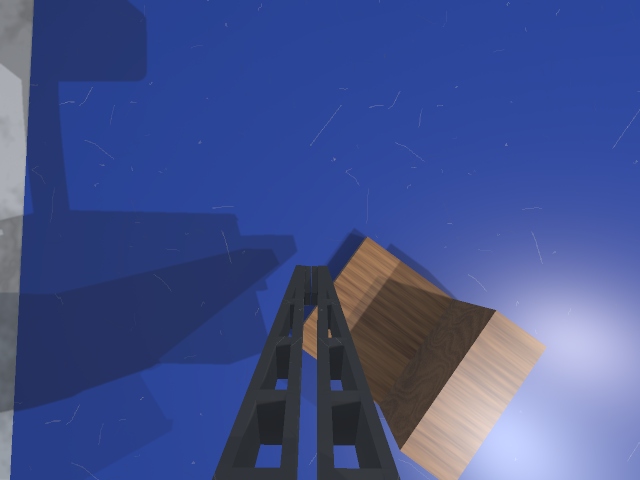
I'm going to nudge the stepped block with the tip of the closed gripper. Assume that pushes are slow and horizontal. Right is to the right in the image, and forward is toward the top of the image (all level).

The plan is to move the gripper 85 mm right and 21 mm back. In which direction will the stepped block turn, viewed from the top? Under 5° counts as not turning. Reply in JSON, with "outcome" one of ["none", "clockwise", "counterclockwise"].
{"outcome": "clockwise"}
